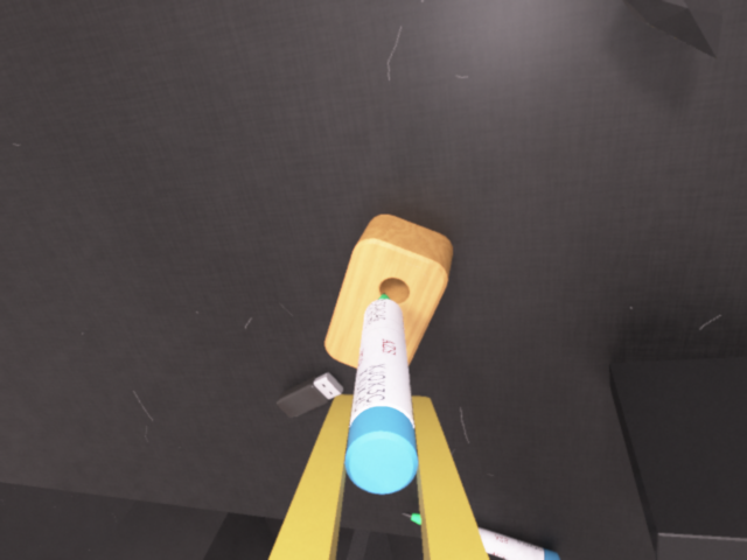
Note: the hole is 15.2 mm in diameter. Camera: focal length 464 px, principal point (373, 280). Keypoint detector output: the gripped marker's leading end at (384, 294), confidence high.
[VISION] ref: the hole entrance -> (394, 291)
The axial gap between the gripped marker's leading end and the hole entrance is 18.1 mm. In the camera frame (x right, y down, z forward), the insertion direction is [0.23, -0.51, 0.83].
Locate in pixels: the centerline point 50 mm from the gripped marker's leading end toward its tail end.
(383, 336)
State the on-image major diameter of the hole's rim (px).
31 px
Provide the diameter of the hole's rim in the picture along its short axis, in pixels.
25 px
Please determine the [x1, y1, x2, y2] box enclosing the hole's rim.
[379, 278, 409, 304]
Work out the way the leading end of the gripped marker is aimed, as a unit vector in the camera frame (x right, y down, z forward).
[0.03, -0.26, 0.97]
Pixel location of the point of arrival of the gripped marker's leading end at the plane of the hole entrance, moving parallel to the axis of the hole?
(392, 274)
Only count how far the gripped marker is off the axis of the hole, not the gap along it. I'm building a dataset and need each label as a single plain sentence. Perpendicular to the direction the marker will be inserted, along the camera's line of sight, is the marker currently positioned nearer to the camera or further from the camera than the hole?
It is positioned nearer to the camera.
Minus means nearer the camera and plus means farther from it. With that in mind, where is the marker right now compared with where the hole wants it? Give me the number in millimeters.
-9.2 mm
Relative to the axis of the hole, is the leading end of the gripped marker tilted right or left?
Left
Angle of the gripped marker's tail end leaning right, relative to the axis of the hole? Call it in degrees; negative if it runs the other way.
6
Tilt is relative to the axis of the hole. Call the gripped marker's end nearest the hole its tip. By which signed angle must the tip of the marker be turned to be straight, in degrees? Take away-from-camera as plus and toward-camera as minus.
-19°
